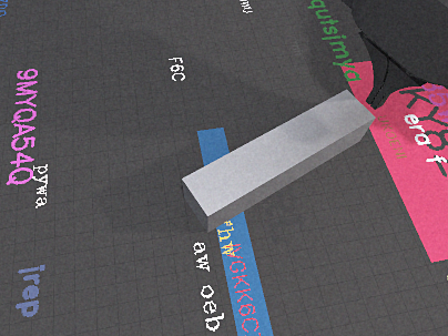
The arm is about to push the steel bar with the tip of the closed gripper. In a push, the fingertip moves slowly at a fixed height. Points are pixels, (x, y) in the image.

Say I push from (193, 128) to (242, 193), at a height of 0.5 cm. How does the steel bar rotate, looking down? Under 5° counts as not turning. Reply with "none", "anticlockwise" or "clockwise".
anticlockwise
